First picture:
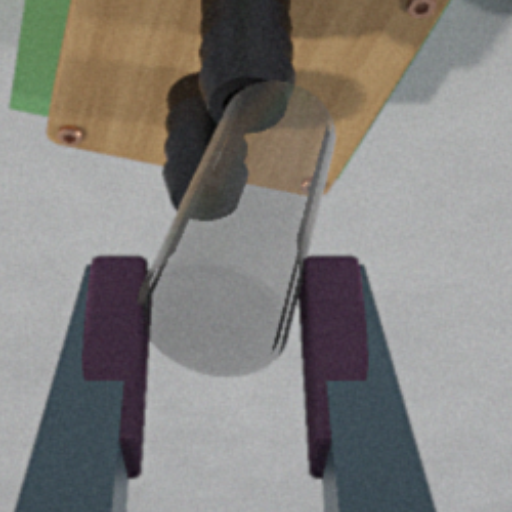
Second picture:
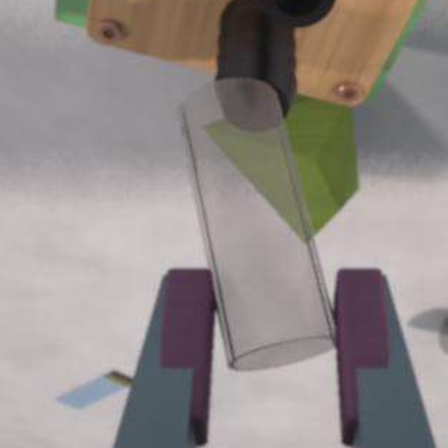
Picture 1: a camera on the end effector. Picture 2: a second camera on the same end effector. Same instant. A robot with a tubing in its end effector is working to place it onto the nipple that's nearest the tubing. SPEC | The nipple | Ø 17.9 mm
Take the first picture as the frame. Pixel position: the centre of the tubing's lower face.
[278, 133]
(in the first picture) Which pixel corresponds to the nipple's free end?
[247, 106]
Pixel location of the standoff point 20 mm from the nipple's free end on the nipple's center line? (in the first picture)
[249, 192]
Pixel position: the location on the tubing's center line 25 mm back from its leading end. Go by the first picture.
[251, 209]
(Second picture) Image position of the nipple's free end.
[255, 107]
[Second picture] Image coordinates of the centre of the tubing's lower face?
[227, 107]
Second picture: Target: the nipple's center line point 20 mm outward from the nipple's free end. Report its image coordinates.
[253, 177]
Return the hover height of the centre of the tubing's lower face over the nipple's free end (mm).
3.7
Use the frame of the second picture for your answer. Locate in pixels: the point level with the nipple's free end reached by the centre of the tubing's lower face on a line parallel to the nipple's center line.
[228, 95]
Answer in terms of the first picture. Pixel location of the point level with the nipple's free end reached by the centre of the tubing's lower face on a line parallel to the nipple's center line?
[277, 118]
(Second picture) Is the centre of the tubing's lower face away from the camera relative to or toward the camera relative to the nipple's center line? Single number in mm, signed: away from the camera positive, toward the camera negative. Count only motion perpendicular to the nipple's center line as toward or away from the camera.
-2.6
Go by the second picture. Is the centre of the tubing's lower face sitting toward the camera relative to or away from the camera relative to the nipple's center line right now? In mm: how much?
2.6 mm toward
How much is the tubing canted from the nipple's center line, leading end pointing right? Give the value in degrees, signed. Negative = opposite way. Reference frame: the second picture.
-14
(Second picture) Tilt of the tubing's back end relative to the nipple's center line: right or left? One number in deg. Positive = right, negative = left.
+14
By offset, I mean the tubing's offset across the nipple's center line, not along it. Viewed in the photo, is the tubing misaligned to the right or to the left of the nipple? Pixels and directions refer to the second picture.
Left
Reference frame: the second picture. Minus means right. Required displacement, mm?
-5.7 mm
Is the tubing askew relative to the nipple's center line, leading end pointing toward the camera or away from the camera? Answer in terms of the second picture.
toward
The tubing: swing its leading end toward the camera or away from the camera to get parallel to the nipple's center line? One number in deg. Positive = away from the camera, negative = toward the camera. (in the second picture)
+16
